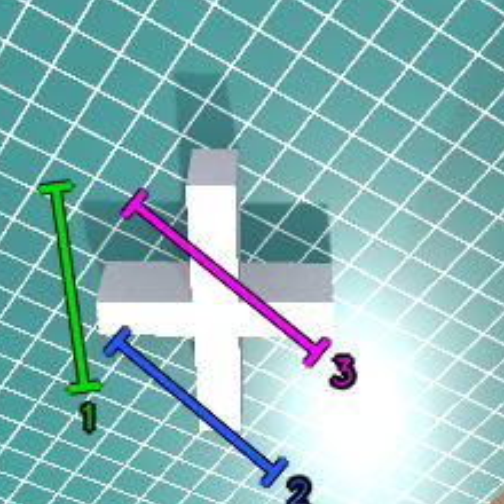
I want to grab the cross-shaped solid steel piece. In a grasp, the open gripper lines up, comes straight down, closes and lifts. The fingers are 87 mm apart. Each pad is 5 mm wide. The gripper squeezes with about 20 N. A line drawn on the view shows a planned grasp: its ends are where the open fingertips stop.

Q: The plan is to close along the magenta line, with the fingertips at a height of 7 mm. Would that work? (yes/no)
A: yes
